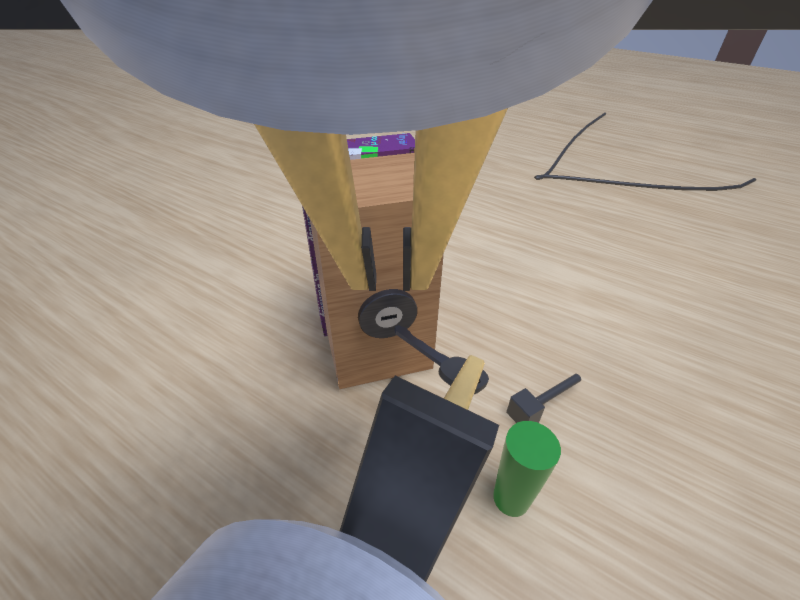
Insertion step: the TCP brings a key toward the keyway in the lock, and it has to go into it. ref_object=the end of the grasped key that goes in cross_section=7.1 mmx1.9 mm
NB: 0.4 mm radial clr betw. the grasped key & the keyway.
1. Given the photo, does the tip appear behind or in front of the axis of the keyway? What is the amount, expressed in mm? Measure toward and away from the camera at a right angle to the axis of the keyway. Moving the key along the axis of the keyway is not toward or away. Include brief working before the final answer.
Tip at [396, 327], keyway at [389, 317]
Gap along the axis ≈ 8.1 mm
Pushed straight in, it lands at [391, 315]
Its miss has a component of 0.8 px toward the viewer
Scale that way ≈ 1.48 px/mm
Offset = 0.8 / 1.48 = 0.5 mm
So: in front, 0.5 mm
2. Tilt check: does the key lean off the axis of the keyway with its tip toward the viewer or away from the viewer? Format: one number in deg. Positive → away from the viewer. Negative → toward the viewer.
-10
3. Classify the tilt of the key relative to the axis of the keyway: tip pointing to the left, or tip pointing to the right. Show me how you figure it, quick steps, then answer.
Tip at [396, 327]
30 mm back along its center line: [447, 363]
If it were straight, that would be at [415, 377]
The difference has a component of 35.2 px to the right
At about 2.4 px/mm, that's 35.2 / 2.4 = 14.7 mm
Its rear end leans asin(14.7 / 30) = 29° that way, so its tip points to the left
So: left
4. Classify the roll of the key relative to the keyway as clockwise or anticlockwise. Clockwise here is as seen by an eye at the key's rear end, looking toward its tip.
clockwise
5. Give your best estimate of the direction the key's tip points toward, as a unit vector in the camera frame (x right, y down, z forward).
[-0.73, -0.48, 0.50]
